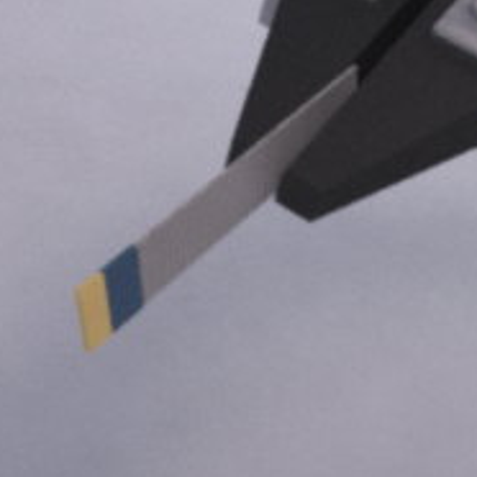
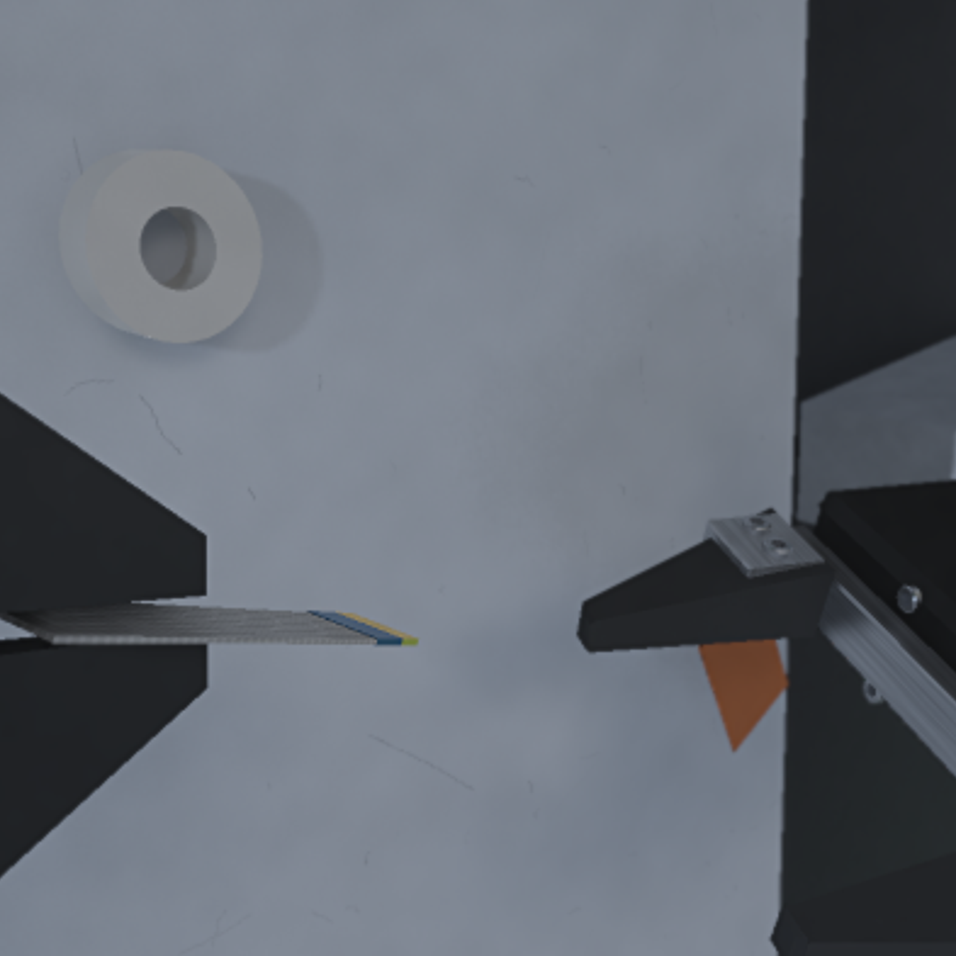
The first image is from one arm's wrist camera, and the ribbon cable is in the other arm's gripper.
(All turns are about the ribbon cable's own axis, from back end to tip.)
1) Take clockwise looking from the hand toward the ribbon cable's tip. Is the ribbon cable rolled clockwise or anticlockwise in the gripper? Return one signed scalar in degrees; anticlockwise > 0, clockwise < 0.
-17
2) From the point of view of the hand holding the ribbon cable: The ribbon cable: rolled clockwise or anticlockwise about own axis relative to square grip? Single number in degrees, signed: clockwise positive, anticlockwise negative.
+17
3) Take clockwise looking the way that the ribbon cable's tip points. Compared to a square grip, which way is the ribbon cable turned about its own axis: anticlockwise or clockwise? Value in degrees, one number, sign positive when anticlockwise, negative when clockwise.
-17
